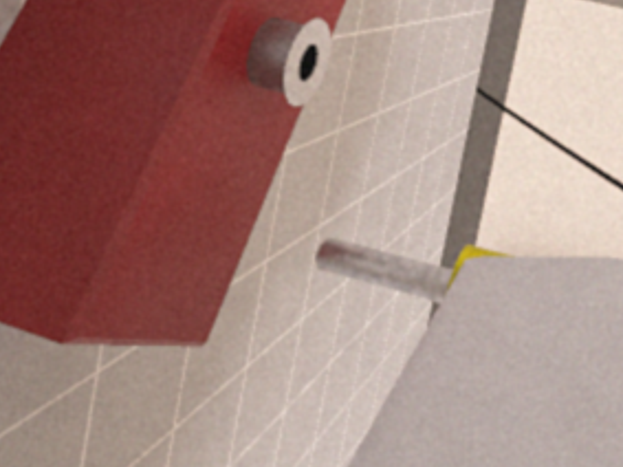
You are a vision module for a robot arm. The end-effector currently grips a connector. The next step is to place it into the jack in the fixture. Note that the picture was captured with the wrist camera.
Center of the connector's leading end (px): (320, 252)
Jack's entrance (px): (308, 62)
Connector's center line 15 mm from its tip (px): (434, 282)
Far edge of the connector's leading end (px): (325, 252)
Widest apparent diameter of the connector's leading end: 24 px
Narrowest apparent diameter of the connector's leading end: 9 px
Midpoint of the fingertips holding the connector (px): (545, 289)
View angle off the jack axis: 64.2°
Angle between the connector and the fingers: 74.4°
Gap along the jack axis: 2.5 mm
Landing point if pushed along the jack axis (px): (302, 246)

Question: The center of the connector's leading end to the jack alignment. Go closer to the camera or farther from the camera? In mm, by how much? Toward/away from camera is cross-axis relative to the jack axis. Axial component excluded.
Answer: Closer, 15.3 mm

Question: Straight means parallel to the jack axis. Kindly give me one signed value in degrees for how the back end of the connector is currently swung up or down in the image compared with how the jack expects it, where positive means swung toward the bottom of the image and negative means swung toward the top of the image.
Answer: -1.8°

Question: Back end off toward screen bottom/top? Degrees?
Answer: Toward screen top, 1.8°
